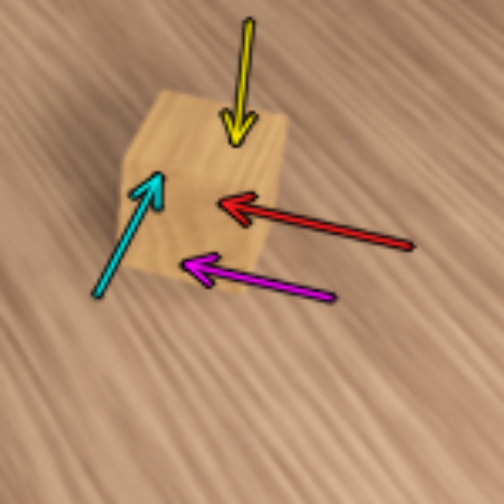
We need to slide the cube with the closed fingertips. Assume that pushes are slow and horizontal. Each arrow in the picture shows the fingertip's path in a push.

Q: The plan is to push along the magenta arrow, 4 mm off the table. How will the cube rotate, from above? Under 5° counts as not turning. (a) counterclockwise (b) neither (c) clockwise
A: c
